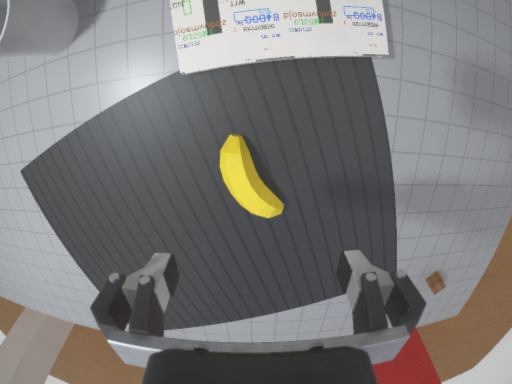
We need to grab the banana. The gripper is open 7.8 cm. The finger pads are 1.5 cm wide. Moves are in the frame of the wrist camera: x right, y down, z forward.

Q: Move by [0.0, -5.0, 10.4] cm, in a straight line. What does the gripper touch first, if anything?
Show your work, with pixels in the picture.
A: Path of the gripper's tip: [257, 266] to [256, 175]
Height above the table: 15.6 cm to 4.1 cm
Nothing is in the way.
Answer: Nothing

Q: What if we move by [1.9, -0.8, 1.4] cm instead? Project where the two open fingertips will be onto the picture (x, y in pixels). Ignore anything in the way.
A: [218, 243] and [362, 239]

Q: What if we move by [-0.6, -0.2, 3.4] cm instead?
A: [183, 246] and [311, 245]
